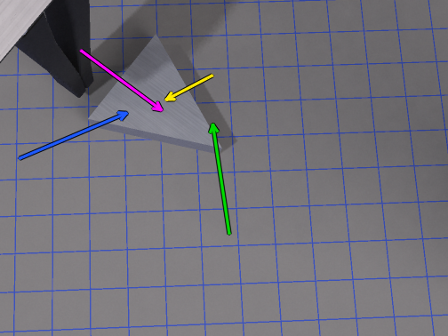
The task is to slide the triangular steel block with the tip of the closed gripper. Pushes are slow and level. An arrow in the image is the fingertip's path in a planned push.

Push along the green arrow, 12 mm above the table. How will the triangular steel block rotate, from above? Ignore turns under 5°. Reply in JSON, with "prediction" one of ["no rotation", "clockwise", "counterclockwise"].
{"prediction": "counterclockwise"}
